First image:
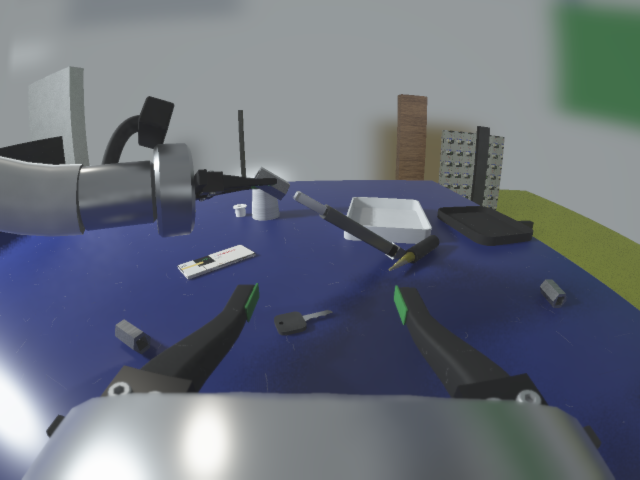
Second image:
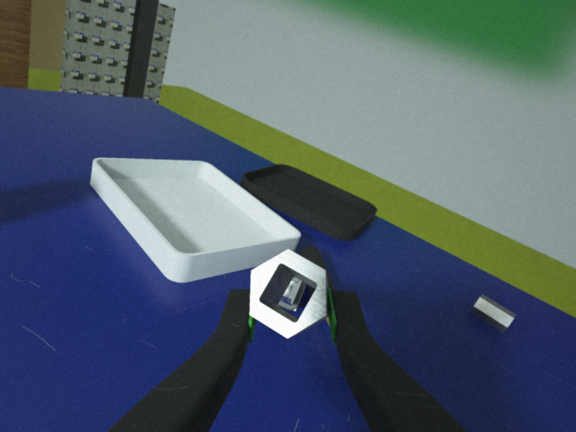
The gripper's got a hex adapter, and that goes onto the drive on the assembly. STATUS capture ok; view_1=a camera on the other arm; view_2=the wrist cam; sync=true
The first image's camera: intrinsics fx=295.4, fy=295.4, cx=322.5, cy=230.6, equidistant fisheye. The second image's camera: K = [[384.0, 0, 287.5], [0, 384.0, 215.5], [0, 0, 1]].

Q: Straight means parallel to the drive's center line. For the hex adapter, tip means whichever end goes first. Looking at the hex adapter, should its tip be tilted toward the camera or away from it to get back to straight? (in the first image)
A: away

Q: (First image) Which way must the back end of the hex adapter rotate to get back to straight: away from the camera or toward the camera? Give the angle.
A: Toward the camera, 7°
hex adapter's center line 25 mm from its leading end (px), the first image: (261, 178)
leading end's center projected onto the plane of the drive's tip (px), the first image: (296, 198)
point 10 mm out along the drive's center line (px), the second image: (283, 285)
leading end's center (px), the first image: (284, 191)
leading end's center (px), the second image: (300, 299)
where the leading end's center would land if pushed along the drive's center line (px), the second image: (299, 299)
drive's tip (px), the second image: (283, 286)
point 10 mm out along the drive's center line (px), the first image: (287, 190)
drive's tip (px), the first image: (295, 194)
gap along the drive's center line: 13.5 mm

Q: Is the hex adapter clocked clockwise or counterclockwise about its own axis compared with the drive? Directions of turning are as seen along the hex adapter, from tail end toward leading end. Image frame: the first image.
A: clockwise

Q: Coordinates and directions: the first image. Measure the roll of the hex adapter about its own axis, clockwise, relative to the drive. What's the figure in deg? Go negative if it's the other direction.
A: 8
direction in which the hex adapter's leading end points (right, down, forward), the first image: [0.81, 0.44, 0.39]

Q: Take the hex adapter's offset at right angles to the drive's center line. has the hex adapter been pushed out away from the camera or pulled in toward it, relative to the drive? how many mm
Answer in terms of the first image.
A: pulled in toward the camera, 6.2 mm

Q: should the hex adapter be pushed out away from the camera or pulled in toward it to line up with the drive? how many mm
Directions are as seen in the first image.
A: pushed out away from the camera, 6.2 mm
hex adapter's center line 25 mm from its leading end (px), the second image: (290, 293)
